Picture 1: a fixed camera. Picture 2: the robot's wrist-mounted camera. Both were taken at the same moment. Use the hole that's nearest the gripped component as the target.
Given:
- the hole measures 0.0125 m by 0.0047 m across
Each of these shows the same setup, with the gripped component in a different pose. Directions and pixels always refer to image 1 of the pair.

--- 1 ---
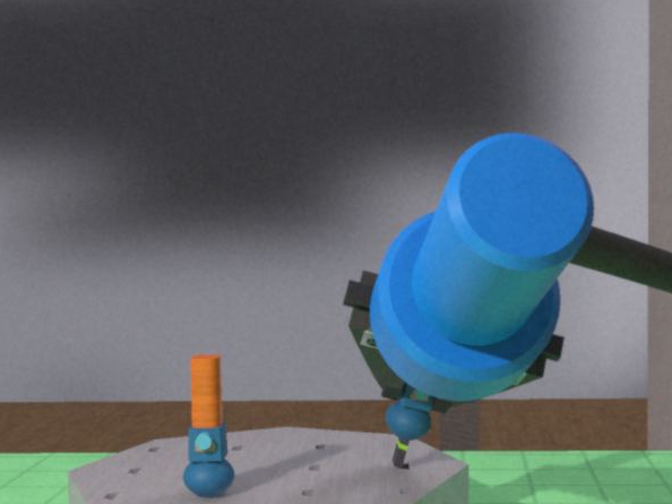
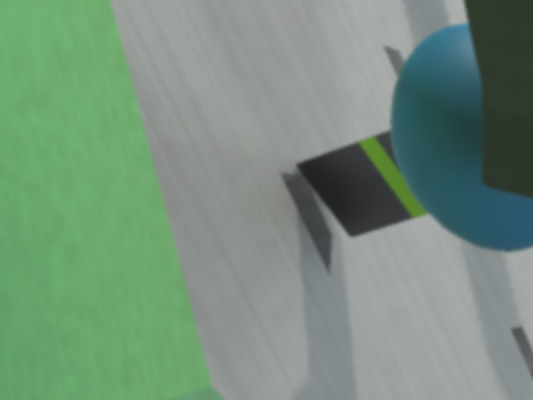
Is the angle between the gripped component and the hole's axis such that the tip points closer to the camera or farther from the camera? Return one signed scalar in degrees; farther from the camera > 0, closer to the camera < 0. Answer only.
5
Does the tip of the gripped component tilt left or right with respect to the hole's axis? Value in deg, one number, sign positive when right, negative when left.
-16
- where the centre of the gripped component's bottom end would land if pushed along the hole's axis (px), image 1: [396, 466]
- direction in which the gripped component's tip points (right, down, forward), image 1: [-0.26, 0.95, 0.16]
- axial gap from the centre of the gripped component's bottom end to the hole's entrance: 1.2 mm

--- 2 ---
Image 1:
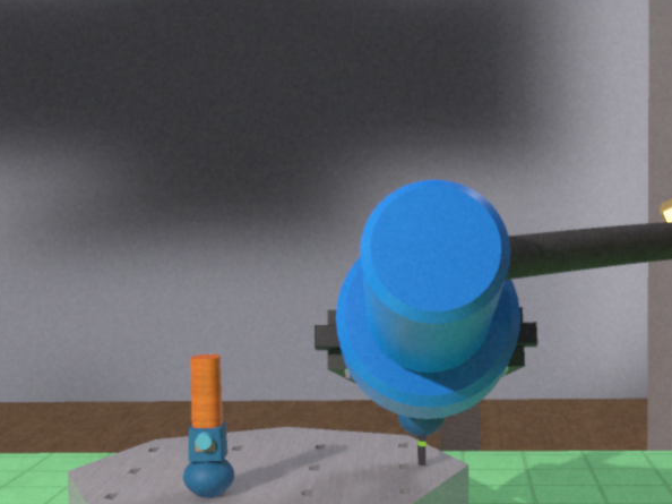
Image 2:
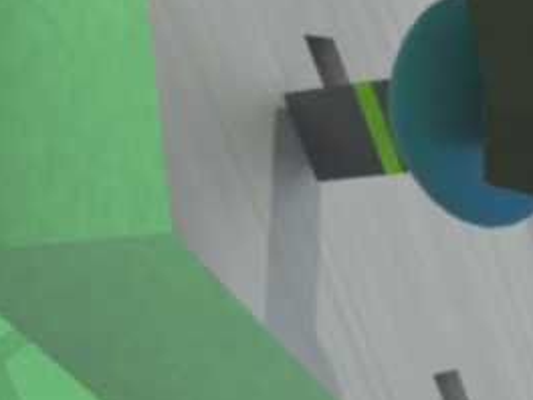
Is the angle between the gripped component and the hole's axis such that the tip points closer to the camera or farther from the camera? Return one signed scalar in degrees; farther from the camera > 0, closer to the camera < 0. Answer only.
0
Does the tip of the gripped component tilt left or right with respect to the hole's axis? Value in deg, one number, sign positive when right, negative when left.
-1
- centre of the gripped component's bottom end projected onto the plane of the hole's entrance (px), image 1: [421, 464]
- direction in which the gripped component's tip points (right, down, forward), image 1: [0.00, 1.00, 0.08]
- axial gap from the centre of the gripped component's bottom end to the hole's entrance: 0.7 mm

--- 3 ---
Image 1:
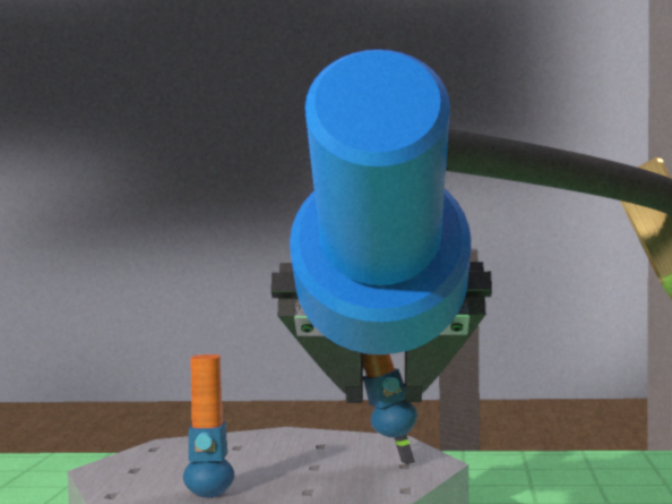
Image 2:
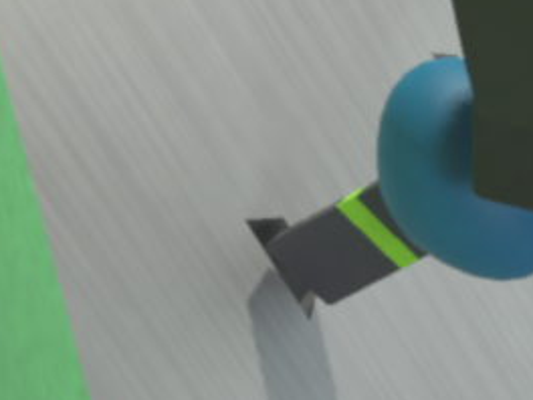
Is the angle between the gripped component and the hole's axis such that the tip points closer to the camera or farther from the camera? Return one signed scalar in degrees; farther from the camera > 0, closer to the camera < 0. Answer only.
2
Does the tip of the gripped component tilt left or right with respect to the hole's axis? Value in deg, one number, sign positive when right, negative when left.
16
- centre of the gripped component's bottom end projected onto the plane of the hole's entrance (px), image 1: [407, 466]
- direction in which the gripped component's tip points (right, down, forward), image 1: [0.28, 0.95, 0.12]
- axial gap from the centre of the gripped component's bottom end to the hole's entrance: 1.9 mm

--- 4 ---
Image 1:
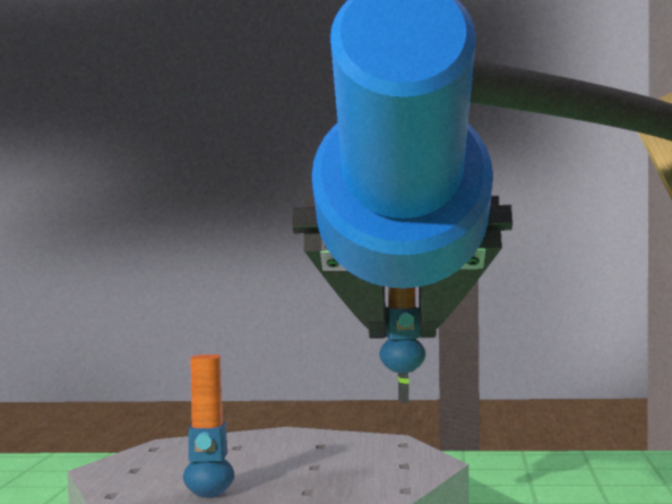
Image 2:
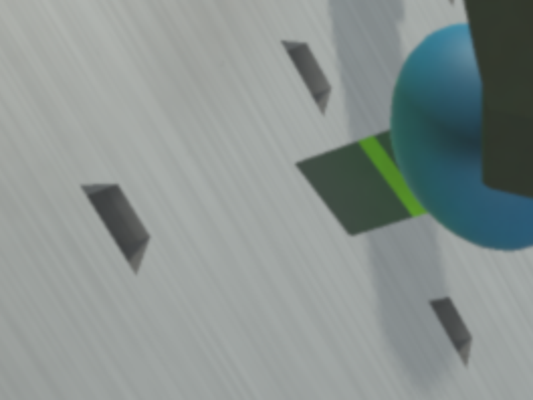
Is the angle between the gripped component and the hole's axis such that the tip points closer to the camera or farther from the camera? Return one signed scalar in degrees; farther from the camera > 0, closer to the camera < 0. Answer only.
0
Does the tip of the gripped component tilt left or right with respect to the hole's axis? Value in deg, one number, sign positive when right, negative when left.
0
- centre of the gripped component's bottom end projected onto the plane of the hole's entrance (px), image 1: [404, 464]
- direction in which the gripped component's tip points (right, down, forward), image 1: [0.01, 1.00, 0.08]
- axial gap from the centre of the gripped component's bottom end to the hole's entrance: 29.5 mm
